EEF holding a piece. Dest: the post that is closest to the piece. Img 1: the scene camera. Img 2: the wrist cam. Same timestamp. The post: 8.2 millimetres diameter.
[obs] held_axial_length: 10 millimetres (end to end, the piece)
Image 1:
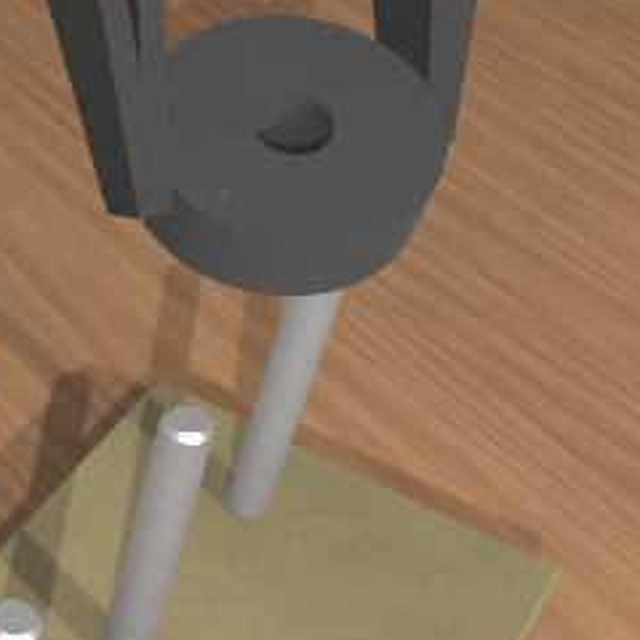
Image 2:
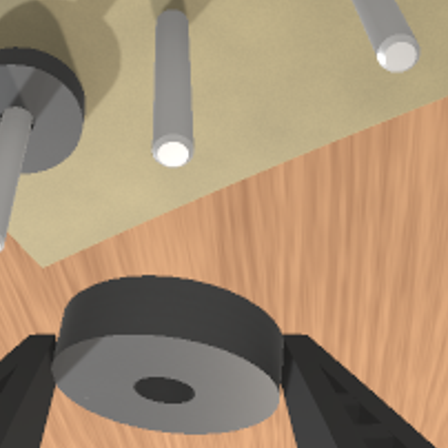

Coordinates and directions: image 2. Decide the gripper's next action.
Tilt the piece's back end 7.6 deg to the right and 12.0 deg toward the viewer, pivoting on its leading end. Shift the piece 3.8 mm toward the viewer. Then slide it straight on.
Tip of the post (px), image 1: (188, 419)
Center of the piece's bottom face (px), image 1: (272, 181)
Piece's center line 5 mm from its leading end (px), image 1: (282, 152)
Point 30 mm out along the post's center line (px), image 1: (233, 250)
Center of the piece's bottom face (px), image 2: (172, 335)
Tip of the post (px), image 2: (173, 154)
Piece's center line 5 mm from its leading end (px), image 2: (168, 363)
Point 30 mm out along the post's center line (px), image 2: (173, 261)
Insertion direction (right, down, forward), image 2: [0.00, -0.77, 0.63]
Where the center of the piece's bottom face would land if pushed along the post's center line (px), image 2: (171, 169)
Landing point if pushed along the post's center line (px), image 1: (201, 436)
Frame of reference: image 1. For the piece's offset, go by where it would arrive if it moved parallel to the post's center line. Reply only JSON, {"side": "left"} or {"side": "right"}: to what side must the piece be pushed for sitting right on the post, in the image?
{"side": "left"}
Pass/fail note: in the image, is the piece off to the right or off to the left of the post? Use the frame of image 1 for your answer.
Off to the right
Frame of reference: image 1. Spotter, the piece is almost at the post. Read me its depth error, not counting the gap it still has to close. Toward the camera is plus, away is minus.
+3.0 mm
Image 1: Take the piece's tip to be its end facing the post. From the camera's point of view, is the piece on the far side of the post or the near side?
The near side
